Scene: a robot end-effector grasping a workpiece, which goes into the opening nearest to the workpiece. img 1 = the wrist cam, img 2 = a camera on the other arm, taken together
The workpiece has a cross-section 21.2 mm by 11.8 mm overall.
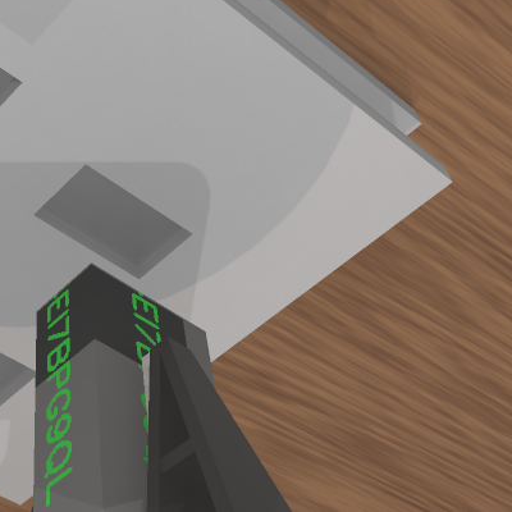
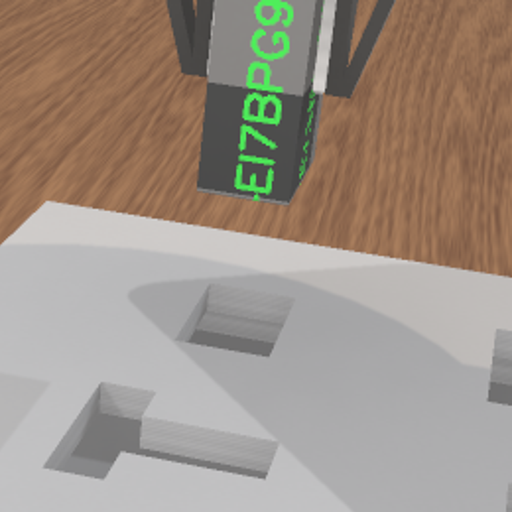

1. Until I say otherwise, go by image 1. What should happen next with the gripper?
It's lined up and straight, so push it straight in.
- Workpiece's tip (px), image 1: (121, 320)
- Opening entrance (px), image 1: (113, 224)
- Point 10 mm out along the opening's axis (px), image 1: (117, 268)
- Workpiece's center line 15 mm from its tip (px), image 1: (128, 406)
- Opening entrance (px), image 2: (237, 318)
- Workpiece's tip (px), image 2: (257, 175)
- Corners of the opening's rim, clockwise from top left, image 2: (209, 283), (296, 298), (269, 357), (174, 340)
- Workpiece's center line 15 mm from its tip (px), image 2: (271, 60)
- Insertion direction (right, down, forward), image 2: [-0.08, 0.87, 0.48]
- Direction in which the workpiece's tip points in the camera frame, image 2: [-0.08, 0.87, 0.48]
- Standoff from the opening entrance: 20.2 mm
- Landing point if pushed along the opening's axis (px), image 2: (240, 317)
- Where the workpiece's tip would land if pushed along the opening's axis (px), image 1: (114, 226)

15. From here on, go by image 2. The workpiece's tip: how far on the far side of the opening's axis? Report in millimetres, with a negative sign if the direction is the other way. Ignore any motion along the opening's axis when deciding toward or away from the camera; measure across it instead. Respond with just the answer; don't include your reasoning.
0.3
